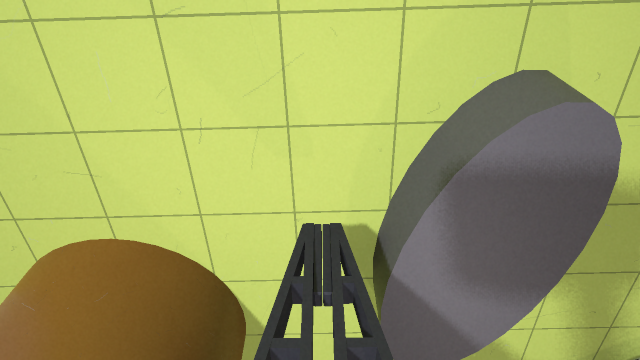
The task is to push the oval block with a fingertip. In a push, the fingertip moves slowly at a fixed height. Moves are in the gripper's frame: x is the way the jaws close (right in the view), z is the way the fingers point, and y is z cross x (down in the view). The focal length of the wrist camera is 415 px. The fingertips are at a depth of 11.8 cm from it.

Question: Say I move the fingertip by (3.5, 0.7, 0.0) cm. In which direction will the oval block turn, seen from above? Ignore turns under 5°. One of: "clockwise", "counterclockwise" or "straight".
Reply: straight
